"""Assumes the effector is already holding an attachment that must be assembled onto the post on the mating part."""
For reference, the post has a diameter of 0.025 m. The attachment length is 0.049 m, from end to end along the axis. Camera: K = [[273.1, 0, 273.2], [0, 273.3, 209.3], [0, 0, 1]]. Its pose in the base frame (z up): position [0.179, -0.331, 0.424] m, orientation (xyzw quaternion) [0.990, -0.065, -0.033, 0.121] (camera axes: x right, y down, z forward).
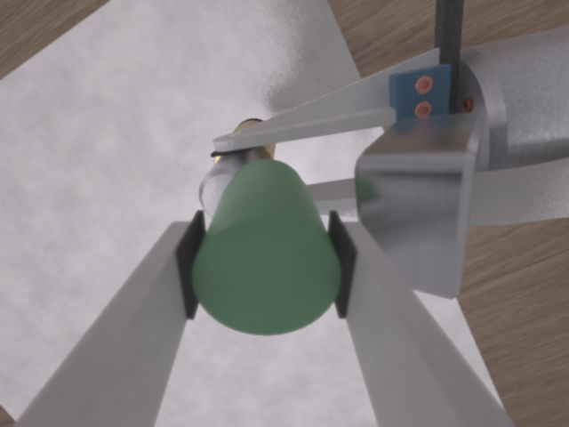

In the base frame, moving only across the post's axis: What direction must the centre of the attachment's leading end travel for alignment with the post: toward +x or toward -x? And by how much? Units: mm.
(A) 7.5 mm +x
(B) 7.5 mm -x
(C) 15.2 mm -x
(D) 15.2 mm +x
C
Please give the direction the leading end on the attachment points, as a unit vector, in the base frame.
[-0.04, 0.21, -0.98]
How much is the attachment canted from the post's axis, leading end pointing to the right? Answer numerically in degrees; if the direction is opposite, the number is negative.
-2.7
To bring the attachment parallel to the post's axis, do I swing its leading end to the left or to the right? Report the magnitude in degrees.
Right, 2.7 deg
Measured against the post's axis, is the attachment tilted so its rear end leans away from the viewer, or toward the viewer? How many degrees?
Toward, 1.3 deg
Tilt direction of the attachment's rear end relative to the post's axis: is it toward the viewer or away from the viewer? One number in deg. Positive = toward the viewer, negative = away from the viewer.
1.3
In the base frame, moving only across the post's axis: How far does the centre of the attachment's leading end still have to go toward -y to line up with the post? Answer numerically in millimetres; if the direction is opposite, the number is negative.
-0.2
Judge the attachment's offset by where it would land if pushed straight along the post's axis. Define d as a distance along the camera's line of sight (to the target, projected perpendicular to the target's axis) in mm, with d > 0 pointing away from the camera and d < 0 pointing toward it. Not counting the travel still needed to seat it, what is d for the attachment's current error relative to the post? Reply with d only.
-6.3
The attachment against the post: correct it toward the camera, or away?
away
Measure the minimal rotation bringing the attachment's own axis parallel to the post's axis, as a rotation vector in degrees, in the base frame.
[0, -3, -1]
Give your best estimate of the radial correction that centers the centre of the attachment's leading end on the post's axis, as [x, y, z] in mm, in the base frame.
[-15.2, 0.2, -0.1]
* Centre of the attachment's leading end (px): (267, 196)
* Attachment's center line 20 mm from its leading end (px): (267, 221)
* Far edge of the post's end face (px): (223, 221)
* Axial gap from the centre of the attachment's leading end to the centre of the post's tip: 1.1 mm
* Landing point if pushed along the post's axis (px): (267, 195)
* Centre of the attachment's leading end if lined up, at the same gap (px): (228, 200)
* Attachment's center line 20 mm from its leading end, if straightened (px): (263, 221)
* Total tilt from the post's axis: 3.0 deg
